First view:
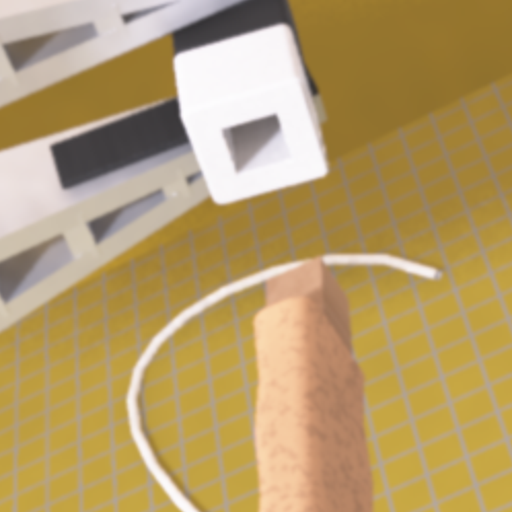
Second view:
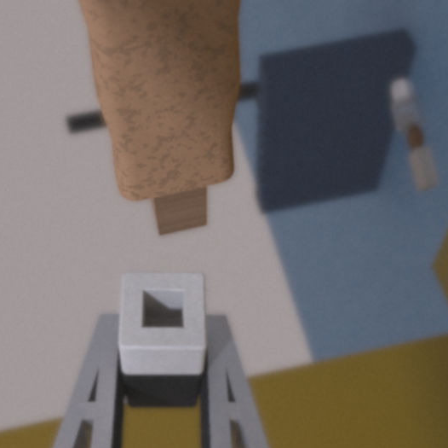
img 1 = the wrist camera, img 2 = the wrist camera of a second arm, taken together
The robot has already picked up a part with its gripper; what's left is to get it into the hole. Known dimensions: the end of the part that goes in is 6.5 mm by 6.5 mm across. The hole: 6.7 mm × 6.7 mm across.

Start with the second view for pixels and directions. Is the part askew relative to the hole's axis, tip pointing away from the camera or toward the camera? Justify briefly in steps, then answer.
Tip at x=177, y=211
30 mm back along its center line: x=164, y=49
If it were straight, that would be at x=185, y=30
The difference has a component of 19.0 px toward the camera
At about 7.25 px/mm, that's 19.0 / 7.25 = 2.6 mm
Its back end leans asin(2.6 / 30) = 5° that way, so its tip points away from the camera
So: Away

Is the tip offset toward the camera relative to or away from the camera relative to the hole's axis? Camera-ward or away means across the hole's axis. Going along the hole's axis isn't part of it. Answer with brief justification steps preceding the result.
The second view: tip at x=177, y=211, hole at x=163, y=308
The first view: tip at x=307, y=287, hole at x=257, y=144
Let g be the gap along the axis, d the offset away from the second view's camera, and s the offset to the right in the second view
s ≈ 1.7 mm
In the second view it looks 12.9 mm out along the axis: 0.44 g + 0.9 d - 0.02 s = 12.9
In the first view it looks 15.5 mm out along the axis: 0.59 g - 0.09 d + 0.81 s = 15.5
Solving: g = 24.3 mm, d = 2.5 mm
So: Away

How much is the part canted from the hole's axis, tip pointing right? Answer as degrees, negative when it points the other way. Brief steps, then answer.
Tip at x=177, y=211
30 mm back along its center line: x=164, y=49
If it were straight, that would be at x=185, y=30
The difference has a component of 20.2 px left
At about 10.64 px/mm, that's 20.2 / 10.64 = 1.9 mm
Its back end leans asin(1.9 / 30) = 4° that way, so its tip points right
So: 4

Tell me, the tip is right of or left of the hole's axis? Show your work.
Tip at x=177, y=211, hole at x=163, y=308
Gap along the axis ≈ 24.4 mm
Pushed straight in, it lands at x=174, y=295
Its miss has a component of 10.2 px right
Scale that way ≈ 6.06 px/mm
Offset = 10.2 / 6.06 = 1.7 mm
So: Right

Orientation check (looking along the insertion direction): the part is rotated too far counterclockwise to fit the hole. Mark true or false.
True

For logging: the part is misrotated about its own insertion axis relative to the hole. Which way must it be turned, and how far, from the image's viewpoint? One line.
clockwise 13 degrees

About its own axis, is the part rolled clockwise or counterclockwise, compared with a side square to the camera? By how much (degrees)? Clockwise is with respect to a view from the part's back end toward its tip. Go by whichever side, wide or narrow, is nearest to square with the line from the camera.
Counterclockwise, 9°
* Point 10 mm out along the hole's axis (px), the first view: x=267, y=198
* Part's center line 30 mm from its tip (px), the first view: x=316, y=489
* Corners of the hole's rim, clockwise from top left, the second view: x=143, y=289, x=183, y=290, x=184, y=327, x=142, y=326
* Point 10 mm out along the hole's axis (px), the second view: x=163, y=278
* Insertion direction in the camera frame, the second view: [-0.05, 0.53, 0.85]
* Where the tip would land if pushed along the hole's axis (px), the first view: x=280, y=151

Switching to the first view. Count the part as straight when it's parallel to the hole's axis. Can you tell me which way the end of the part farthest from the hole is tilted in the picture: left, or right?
Left

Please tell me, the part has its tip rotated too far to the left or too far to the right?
Too far to the right.

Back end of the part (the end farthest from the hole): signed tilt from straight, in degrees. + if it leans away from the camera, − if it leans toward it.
-3°

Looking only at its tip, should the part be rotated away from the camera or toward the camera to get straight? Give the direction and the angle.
Toward the camera, 3°

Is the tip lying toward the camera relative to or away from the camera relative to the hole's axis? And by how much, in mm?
Away, 1.4 mm

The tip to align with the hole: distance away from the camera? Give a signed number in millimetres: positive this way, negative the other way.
-1.4
